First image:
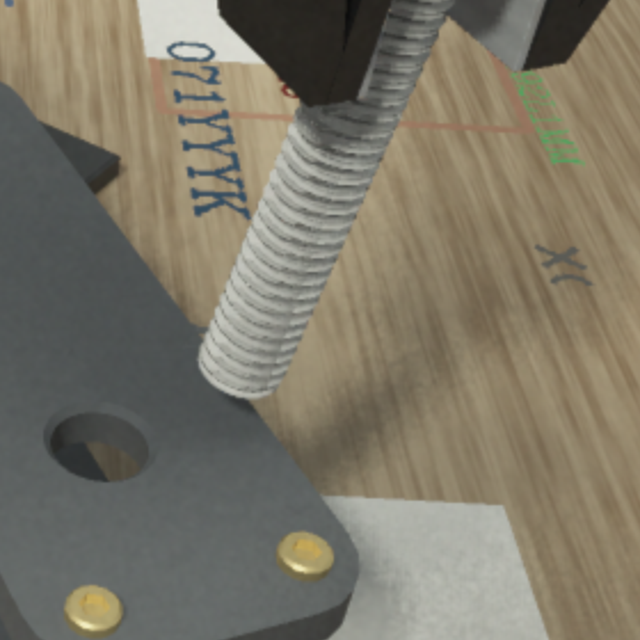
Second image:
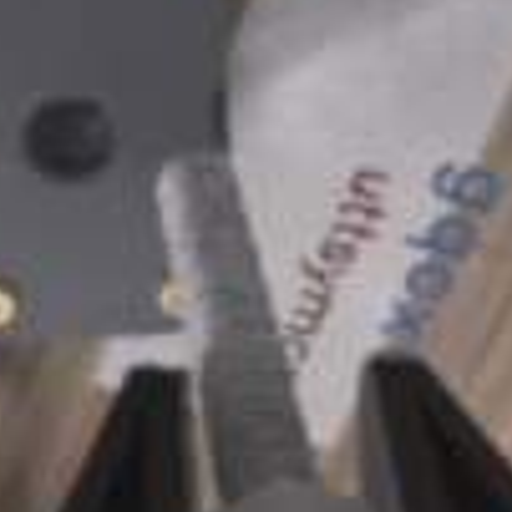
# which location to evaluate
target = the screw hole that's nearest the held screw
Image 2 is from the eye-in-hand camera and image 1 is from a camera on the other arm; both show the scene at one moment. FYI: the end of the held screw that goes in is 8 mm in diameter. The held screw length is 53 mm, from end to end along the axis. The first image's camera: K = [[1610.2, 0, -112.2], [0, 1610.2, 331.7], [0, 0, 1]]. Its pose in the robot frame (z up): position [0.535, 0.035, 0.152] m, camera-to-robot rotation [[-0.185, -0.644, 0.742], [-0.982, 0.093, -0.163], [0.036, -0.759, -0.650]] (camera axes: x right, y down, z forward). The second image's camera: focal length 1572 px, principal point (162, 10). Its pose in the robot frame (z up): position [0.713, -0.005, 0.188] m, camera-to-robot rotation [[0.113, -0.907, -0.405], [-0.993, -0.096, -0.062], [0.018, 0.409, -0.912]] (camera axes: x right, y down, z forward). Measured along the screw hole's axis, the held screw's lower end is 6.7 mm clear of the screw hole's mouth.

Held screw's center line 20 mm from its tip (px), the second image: (227, 314)
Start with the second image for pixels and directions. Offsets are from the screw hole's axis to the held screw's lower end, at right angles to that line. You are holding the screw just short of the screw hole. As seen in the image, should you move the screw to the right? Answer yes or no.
No
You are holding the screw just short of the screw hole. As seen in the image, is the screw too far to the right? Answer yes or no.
Yes
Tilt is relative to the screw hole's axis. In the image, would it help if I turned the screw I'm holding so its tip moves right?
Yes
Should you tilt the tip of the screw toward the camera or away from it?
away
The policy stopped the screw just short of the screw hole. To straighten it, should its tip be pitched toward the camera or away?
Its tip should be pitched away from the camera.
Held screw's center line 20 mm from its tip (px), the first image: (311, 199)
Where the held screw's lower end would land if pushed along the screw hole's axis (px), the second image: (193, 148)
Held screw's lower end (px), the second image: (196, 182)
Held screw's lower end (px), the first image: (238, 370)
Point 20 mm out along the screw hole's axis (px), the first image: (129, 270)
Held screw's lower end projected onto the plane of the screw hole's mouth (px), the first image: (225, 423)
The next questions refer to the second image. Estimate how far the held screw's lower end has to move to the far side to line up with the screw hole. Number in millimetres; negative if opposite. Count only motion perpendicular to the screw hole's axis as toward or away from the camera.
-0.9
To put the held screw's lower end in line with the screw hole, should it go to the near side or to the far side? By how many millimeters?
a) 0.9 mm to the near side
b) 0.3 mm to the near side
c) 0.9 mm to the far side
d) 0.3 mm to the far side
a
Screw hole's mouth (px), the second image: (71, 141)
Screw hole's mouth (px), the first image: (100, 440)
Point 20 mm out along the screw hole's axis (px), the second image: (63, 249)
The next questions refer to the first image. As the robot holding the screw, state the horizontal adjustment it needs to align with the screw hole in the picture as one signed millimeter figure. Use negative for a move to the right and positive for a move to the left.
+10.9 mm
